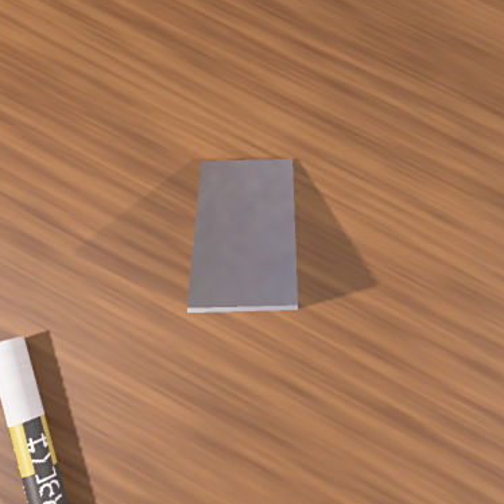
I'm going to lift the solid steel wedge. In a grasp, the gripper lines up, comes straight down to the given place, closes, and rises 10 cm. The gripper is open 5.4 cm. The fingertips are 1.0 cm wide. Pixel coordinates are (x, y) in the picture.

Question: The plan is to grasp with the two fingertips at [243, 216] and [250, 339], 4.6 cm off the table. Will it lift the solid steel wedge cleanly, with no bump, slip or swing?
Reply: No.
